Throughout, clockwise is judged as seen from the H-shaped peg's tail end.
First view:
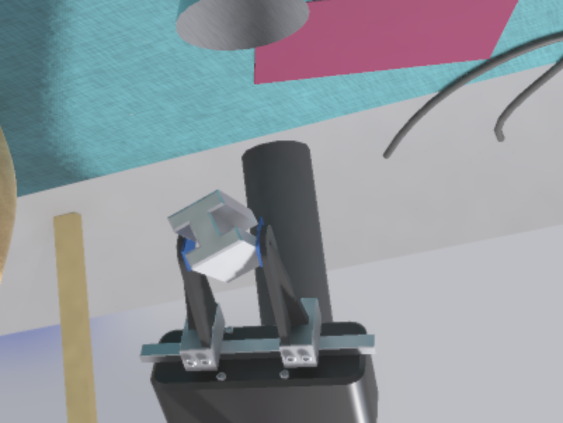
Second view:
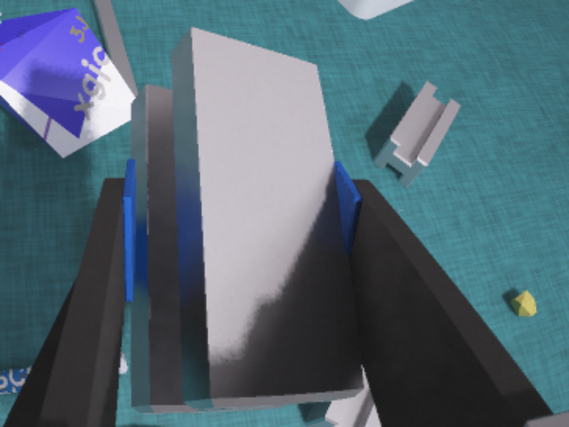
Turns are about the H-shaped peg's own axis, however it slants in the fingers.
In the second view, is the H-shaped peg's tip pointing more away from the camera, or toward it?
away

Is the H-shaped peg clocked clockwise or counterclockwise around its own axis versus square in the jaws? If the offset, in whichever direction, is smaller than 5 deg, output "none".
clockwise
